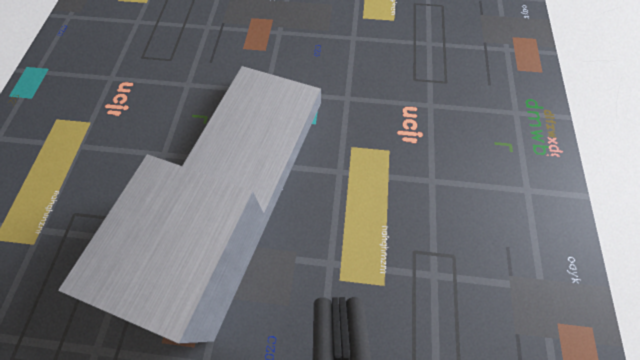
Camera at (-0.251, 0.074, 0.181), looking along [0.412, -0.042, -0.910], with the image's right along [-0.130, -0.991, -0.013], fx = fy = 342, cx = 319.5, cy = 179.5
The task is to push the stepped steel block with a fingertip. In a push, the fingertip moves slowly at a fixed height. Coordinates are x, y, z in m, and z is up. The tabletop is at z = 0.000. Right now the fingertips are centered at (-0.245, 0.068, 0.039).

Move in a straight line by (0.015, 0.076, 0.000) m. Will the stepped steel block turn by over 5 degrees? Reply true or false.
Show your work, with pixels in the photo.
The push goes from (338, 317) to (142, 302).
In the photo, it goes mostly left.
The center of mass is at (206, 211). Projected to the push's height, it's at (191, 195).
The push's line passes below the center of mass.
Pushing left, below the center of mass, turns it clockwise.
Answer: true
